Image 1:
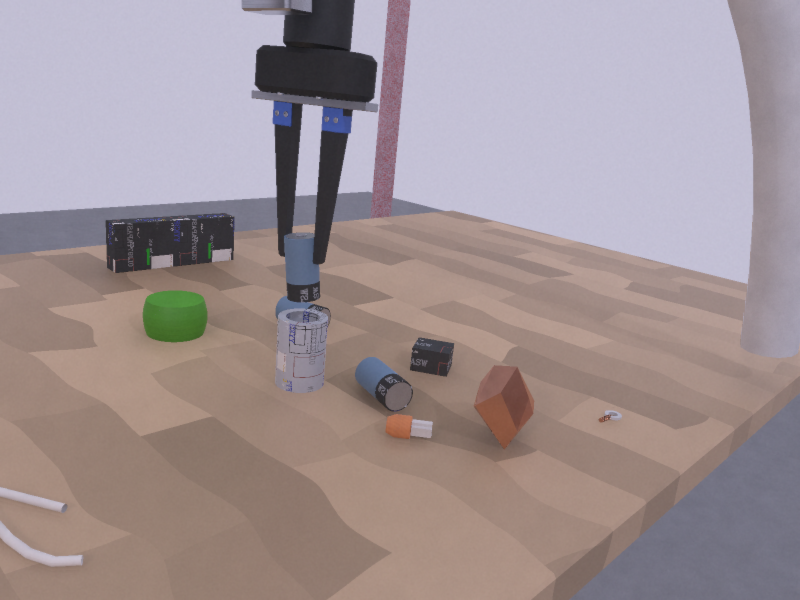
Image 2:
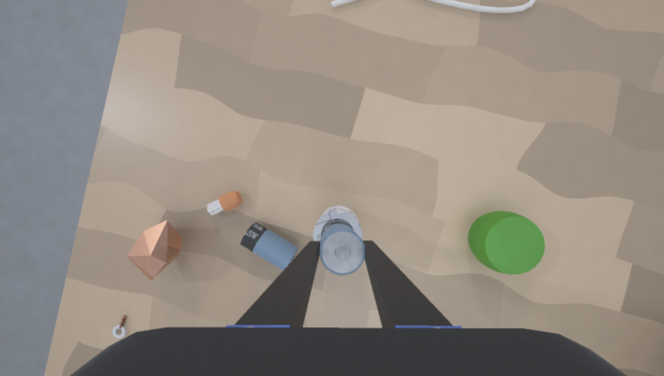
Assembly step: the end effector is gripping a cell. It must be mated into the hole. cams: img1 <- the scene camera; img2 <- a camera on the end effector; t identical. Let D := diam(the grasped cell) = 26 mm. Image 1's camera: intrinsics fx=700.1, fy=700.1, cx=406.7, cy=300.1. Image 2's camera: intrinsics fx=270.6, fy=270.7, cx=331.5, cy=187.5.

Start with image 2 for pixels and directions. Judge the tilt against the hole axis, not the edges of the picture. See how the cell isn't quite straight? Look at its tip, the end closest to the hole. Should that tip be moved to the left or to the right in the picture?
Right
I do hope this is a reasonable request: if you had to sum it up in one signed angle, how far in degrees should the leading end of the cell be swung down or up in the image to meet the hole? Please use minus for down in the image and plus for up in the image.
+3°
